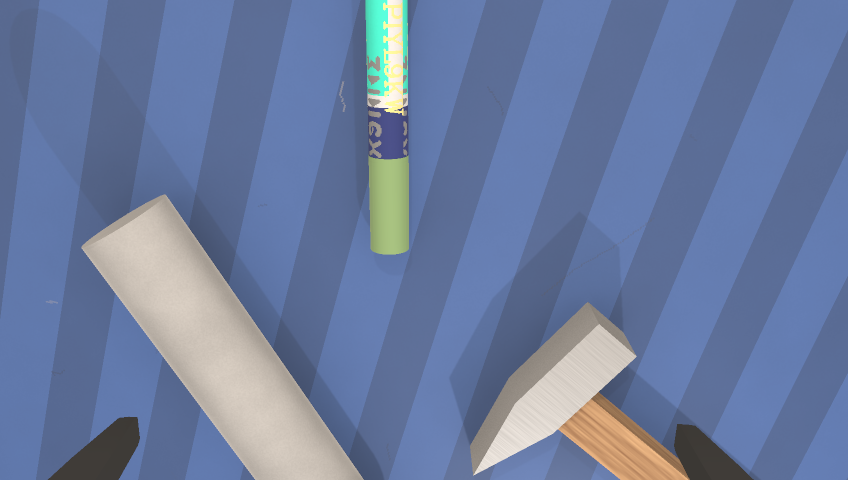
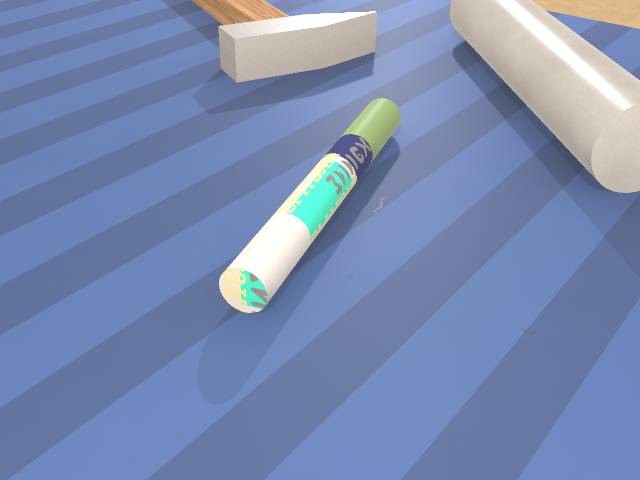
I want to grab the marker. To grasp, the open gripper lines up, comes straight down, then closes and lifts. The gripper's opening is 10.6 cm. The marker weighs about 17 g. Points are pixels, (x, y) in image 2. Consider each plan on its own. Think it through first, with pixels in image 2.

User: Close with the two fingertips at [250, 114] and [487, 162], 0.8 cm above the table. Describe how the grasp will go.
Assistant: Way in: clear.
The fingers overlap it by 0.8 cm from their tips.
Width at the pads: 1.6 cm
Once gripped, the pads press on it about 5° from head-on.
Weight: about 17 g
Center of mass: [327, 185], 4.4 cm horizontally from the middle of where it's gripped
The pads can hold that.
Answer: It's held firmly, and lifts cleanly.

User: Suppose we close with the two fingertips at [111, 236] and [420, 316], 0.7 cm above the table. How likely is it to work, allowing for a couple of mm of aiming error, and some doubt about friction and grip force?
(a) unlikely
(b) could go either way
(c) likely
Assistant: Way in: clear.
The fingers overlap it by 0.9 cm from their tips.
Width at the pads: 1.5 cm
Once gripped, the pads press on it head-on.
Weight: about 17 g
Center of mass: [327, 185], 6.0 cm horizontally from the middle of where it's gripped
The pads can hold that.
Answer: c

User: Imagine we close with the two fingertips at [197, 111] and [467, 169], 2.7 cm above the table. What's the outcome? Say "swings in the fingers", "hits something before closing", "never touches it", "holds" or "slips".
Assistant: Way in: clear.
Between the pads: nothing. They close 1.1 cm short of it.
Answer: never touches it

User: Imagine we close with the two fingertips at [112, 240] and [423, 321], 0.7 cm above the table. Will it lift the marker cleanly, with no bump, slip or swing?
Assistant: Way in: clear.
The fingers overlap it by 1.0 cm from their tips.
Width at the pads: 1.5 cm
Once gripped, the pads press on it head-on.
Weight: about 17 g
Center of mass: [327, 185], 6.1 cm horizontally from the middle of where it's gripped
The pads can hold that.
Answer: Yes.

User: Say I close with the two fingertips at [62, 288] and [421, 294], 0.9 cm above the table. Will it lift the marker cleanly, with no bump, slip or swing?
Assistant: Way in: clear.
The fingers overlap it by 0.7 cm from their tips.
They only catch its edge, so the first finger pushes it aside.
Answer: No
